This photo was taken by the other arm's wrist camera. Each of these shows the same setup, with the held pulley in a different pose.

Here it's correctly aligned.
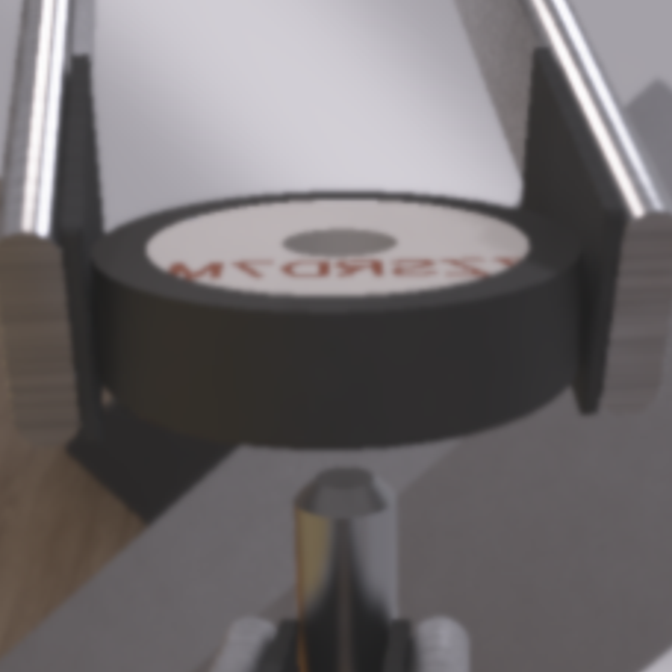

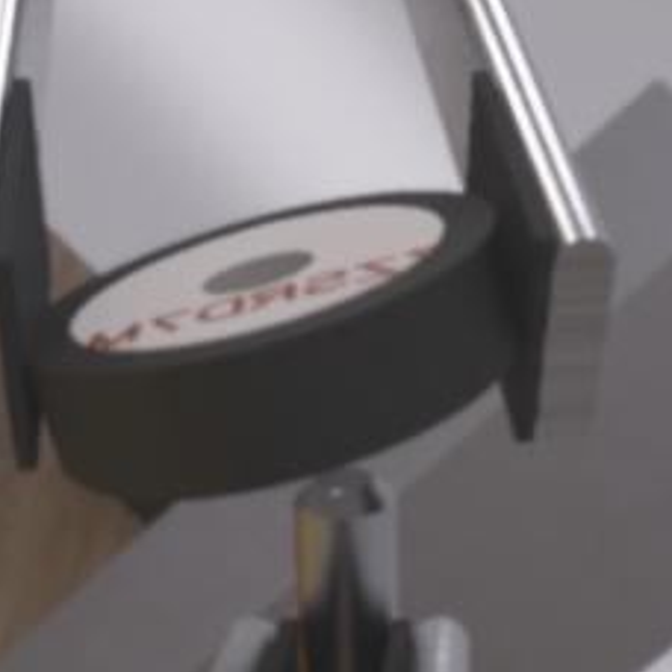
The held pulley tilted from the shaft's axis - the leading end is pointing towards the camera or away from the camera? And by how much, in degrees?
0°
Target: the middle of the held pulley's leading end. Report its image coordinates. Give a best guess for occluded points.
(295, 393)
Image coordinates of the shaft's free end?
(344, 477)
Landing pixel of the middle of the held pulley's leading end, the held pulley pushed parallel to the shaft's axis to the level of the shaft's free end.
(298, 485)

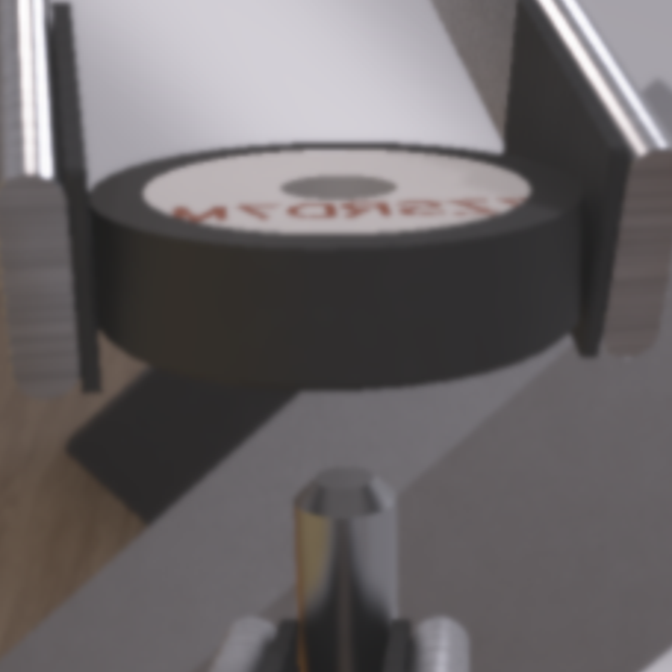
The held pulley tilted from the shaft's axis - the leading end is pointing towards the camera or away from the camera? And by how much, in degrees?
0°
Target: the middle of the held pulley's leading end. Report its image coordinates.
(341, 315)
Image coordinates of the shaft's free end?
(344, 477)
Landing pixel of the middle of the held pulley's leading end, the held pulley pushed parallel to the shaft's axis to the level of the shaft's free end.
(344, 477)

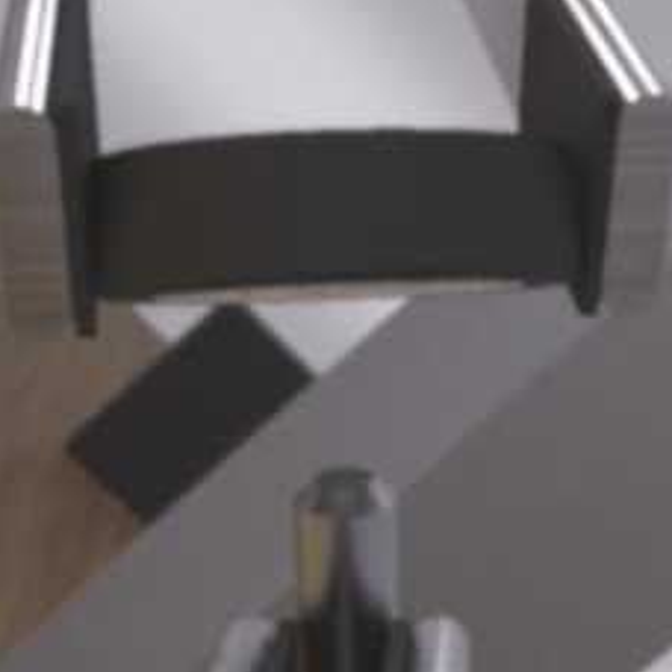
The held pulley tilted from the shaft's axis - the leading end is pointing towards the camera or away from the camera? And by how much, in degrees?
towards, 18°
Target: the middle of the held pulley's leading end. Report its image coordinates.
(340, 293)
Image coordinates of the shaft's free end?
(344, 477)
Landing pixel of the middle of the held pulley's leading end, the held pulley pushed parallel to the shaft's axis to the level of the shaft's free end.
(344, 478)

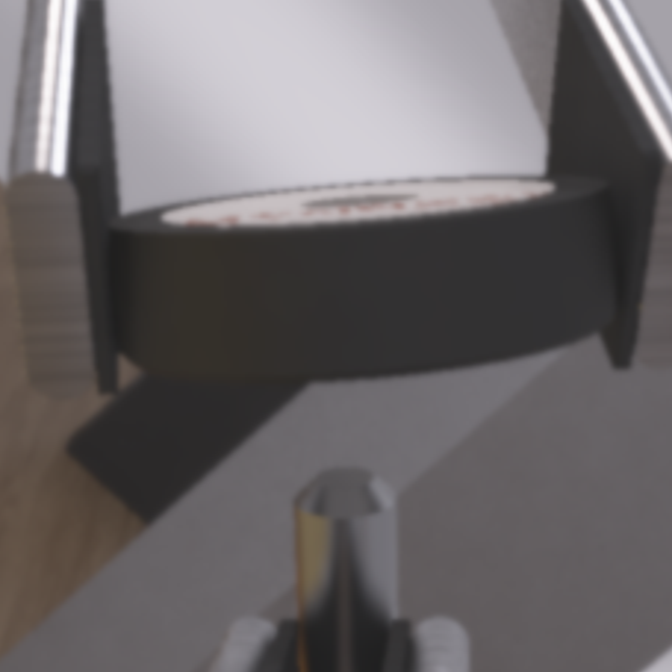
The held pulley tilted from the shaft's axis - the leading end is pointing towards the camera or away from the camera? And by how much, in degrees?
towards, 8°
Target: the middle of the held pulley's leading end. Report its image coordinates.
(371, 335)
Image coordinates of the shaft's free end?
(344, 477)
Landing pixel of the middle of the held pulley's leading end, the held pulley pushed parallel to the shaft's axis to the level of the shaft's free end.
(373, 498)

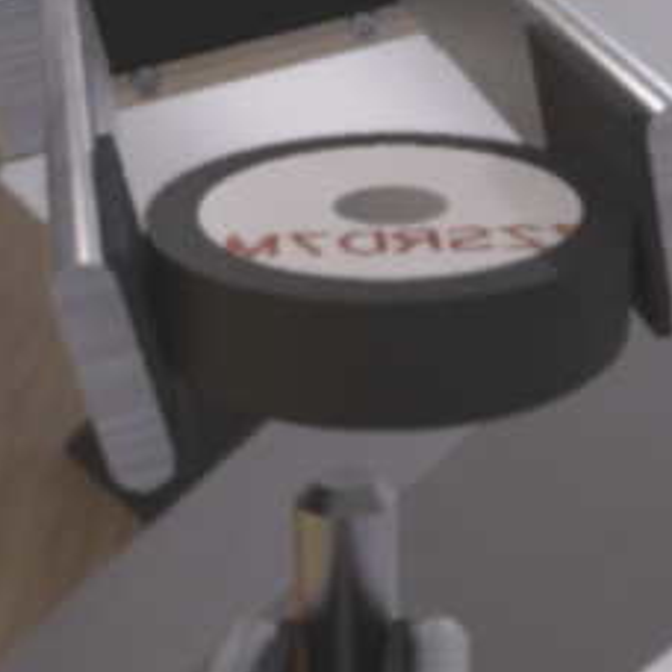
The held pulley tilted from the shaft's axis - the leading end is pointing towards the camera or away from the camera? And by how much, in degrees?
away, 7°
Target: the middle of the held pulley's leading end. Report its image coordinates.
(393, 327)
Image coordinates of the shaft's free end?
(344, 477)
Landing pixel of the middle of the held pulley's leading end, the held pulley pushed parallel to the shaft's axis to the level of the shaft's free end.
(395, 471)

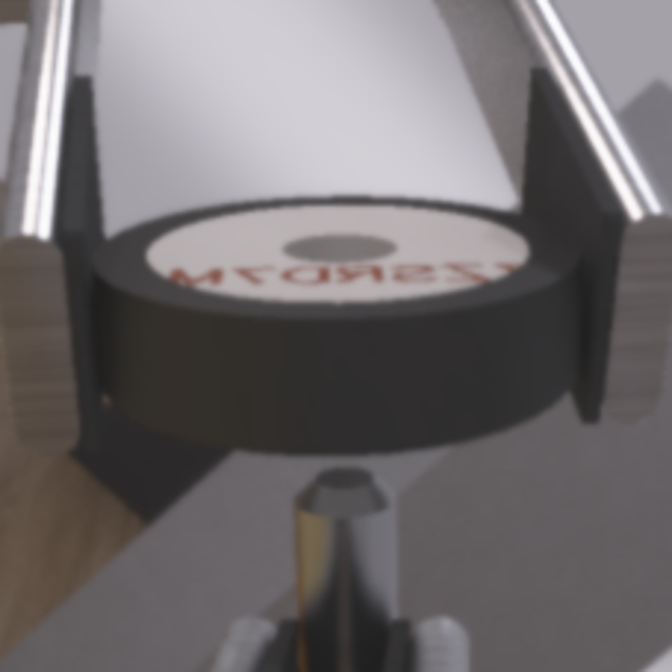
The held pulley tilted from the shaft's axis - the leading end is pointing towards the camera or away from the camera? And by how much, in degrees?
0°
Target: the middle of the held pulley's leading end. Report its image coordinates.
(342, 373)
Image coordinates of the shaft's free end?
(344, 477)
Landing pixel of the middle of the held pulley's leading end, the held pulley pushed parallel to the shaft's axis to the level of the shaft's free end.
(344, 477)

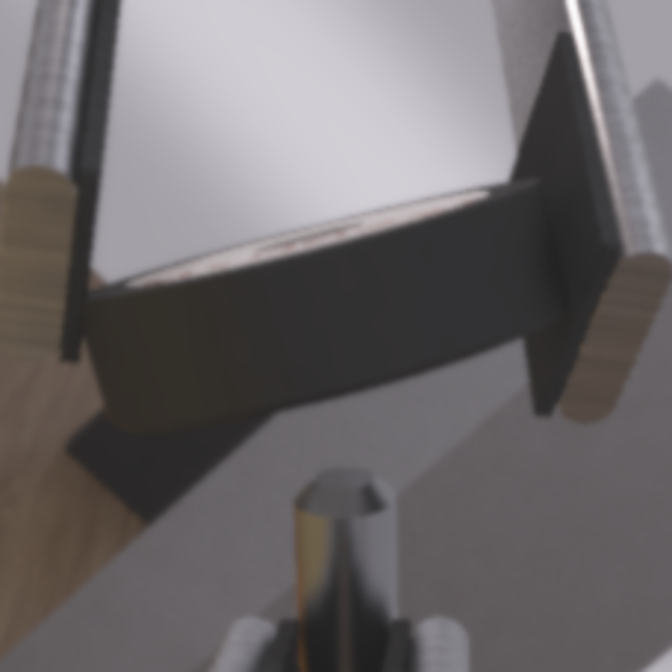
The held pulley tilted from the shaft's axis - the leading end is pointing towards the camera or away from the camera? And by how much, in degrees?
towards, 11°
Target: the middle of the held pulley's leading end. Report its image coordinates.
(342, 362)
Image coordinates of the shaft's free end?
(344, 477)
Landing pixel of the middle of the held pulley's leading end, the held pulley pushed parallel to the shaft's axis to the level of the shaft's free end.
(345, 476)
